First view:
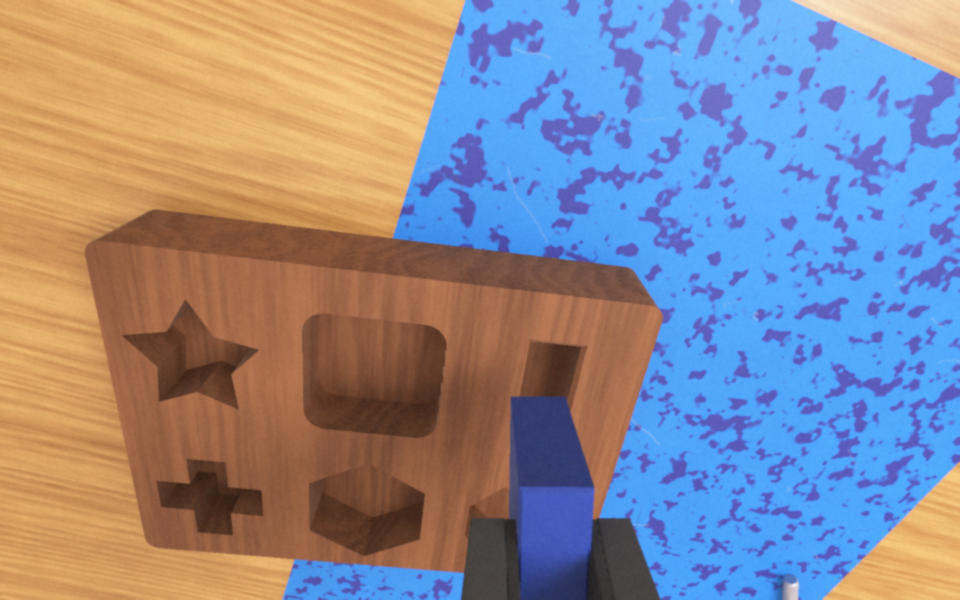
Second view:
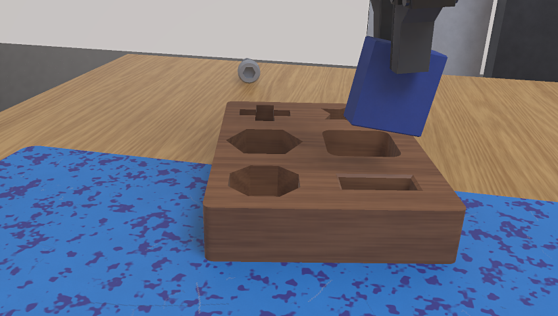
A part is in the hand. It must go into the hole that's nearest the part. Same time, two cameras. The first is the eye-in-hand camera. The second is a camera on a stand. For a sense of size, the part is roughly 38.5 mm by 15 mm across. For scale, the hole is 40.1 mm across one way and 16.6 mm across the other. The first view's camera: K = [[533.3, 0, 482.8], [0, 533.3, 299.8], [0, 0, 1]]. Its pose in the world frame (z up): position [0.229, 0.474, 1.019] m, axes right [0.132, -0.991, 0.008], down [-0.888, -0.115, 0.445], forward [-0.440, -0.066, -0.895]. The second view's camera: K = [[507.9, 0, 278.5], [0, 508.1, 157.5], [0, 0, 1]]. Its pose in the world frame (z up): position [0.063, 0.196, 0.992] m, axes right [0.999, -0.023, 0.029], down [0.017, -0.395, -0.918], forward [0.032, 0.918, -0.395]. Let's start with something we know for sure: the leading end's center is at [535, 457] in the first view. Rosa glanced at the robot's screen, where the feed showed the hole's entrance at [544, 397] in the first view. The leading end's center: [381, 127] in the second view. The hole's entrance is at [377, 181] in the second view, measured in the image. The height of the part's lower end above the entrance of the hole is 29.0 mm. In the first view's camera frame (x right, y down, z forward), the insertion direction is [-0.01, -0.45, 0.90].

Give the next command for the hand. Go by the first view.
Swing the part's back end 11° away from the viewer, pivoting on its leading end. Turn it 8° clockwise, as seen from its back end. Shift the part 5.6 mm to the right and 1.7 mm away from the viewer. Then guide it straight in.
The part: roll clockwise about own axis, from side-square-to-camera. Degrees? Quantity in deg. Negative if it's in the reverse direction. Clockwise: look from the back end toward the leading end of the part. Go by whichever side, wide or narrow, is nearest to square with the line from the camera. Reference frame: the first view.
9
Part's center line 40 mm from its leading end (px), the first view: [552, 560]
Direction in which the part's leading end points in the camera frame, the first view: [0.01, -0.26, 0.97]
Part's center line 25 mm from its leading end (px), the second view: [395, 80]
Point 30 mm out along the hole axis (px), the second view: [384, 128]
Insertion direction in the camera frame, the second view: [-0.03, 0.92, 0.39]
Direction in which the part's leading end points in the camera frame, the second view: [-0.22, 0.91, 0.34]
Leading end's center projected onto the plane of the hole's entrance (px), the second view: [375, 177]
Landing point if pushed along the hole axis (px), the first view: [527, 395]
